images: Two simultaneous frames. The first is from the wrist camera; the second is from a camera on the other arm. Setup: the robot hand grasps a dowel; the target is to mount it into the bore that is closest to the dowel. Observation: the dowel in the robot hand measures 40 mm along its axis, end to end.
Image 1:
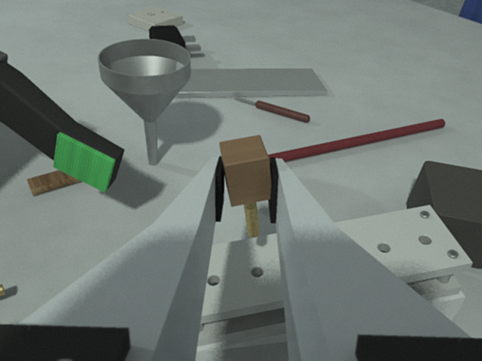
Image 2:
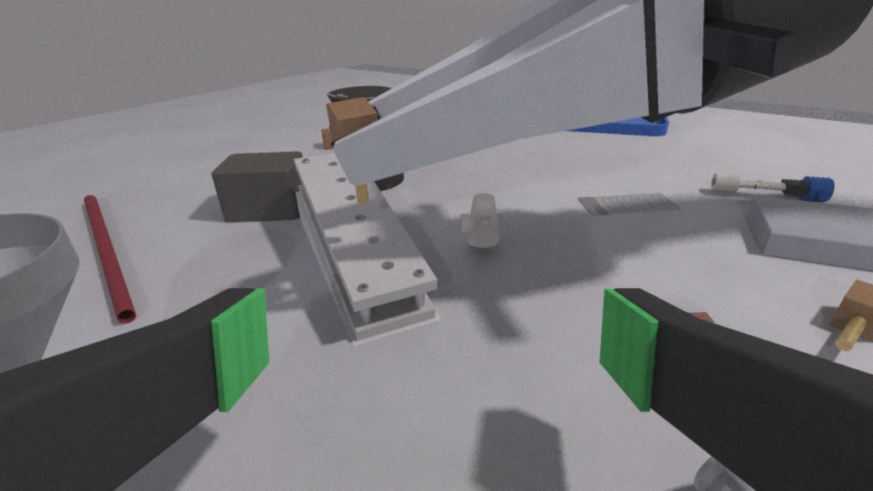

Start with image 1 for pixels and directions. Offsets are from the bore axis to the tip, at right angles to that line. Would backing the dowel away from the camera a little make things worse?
Yes
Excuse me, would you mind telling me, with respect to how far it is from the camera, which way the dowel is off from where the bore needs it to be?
Too far from the camera
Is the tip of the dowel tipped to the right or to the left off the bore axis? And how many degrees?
1 degree right
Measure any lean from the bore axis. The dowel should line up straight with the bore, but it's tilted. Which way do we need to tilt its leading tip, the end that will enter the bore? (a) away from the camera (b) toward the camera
a
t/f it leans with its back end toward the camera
false
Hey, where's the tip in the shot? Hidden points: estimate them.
x=253, y=233
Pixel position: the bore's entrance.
x=257, y=271
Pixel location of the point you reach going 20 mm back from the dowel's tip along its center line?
x=248, y=194
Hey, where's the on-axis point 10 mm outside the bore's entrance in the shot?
x=255, y=256
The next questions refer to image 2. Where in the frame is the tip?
x=363, y=200
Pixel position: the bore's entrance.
x=373, y=239
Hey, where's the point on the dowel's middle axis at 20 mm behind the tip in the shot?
x=357, y=157
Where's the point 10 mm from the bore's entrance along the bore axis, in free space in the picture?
x=372, y=220
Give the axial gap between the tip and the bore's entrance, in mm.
20
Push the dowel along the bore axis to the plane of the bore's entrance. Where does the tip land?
x=365, y=240
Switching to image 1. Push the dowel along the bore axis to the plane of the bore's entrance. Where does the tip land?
x=256, y=265
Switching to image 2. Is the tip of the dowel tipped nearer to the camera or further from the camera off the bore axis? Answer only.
further
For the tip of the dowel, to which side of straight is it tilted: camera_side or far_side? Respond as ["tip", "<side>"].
["tip", "far_side"]
